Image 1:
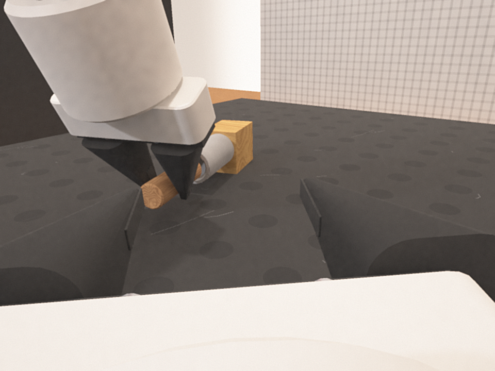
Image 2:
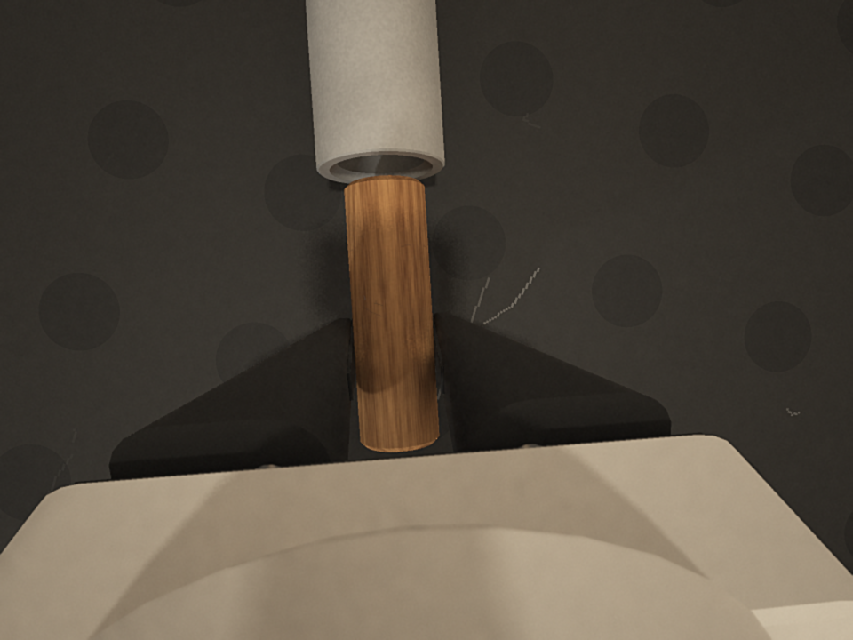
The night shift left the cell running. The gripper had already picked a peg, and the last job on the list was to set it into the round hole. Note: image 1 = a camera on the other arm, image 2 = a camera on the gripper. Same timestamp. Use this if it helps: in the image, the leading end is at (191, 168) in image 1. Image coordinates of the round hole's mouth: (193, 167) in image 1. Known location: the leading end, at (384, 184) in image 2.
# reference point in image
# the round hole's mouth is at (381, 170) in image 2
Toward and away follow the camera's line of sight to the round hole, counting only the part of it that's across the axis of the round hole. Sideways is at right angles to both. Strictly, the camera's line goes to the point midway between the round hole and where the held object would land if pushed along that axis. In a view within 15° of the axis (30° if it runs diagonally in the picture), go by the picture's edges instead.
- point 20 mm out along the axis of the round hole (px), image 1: (181, 175)
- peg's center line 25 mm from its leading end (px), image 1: (176, 179)
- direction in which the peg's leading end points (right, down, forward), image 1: [0.32, -0.36, 0.88]
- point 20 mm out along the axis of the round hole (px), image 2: (386, 257)
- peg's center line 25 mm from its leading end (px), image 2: (391, 293)
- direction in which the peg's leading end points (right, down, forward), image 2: [-0.06, -1.00, -0.03]
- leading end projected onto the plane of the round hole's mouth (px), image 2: (383, 170)
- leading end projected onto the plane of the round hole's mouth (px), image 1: (193, 167)
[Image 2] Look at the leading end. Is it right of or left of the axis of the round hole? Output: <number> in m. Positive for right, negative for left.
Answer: 0.000
